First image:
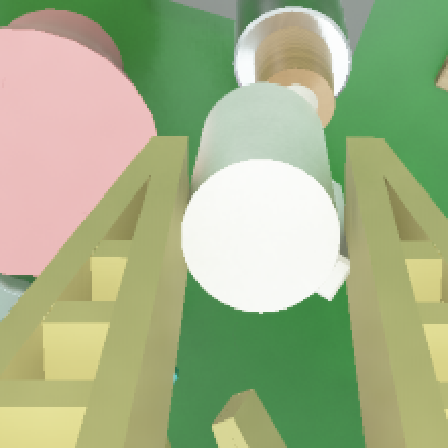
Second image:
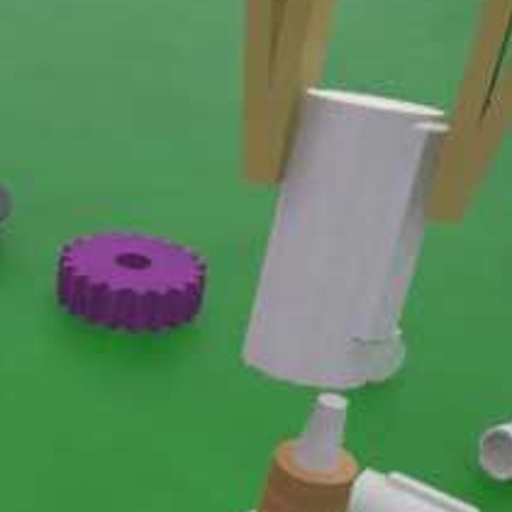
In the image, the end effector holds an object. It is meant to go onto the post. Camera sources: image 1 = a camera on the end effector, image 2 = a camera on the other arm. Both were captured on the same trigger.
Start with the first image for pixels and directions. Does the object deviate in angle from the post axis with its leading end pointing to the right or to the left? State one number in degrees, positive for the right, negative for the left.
0.1
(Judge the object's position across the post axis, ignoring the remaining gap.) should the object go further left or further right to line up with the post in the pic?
further right
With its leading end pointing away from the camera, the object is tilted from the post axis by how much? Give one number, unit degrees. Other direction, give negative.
11.4
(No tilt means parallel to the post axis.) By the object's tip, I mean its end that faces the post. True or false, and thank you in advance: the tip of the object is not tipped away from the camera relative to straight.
False
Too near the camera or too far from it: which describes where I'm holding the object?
Too near the camera.
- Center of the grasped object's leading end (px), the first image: (262, 142)
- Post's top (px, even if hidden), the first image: (298, 135)
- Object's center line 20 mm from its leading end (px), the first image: (261, 189)
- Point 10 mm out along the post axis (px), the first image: (300, 170)
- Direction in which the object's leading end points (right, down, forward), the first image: [0.00, -0.12, 0.99]
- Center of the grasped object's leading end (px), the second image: (303, 368)
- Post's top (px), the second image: (332, 400)
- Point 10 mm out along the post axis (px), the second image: (350, 336)
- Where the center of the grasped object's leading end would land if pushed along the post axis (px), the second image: (298, 388)
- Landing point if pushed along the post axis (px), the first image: (262, 131)
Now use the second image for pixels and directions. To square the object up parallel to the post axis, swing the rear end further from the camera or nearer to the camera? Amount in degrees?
Nearer, 11.4°
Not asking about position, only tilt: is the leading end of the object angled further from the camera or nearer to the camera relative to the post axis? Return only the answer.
Nearer
